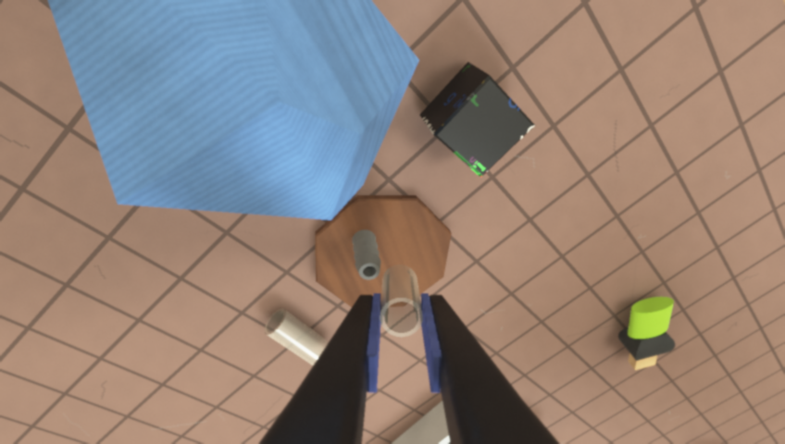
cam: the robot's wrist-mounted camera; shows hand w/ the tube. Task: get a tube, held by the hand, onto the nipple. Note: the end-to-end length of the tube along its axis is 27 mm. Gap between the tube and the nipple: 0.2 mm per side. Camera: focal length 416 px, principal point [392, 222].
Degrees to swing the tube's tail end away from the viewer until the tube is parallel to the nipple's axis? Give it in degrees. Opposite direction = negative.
19

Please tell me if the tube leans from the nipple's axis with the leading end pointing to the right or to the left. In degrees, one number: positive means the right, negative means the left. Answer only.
5

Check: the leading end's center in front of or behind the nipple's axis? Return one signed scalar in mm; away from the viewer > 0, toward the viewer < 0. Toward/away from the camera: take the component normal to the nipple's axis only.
5.0

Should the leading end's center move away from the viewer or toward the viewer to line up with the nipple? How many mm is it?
toward, 5.0 mm

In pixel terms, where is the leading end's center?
[399, 280]

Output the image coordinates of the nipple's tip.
[369, 271]

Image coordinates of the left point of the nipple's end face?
[359, 273]

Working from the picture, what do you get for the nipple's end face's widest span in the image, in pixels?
21 px

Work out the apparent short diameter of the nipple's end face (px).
16 px

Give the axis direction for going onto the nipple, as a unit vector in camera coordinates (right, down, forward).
[-0.15, -0.52, 0.84]

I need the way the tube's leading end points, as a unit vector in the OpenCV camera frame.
[0.00, -0.23, 0.97]

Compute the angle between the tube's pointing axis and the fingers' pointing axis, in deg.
0°

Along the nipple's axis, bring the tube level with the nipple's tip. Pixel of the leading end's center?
[398, 277]

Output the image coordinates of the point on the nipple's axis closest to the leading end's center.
[370, 275]

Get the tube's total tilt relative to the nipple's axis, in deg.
20°
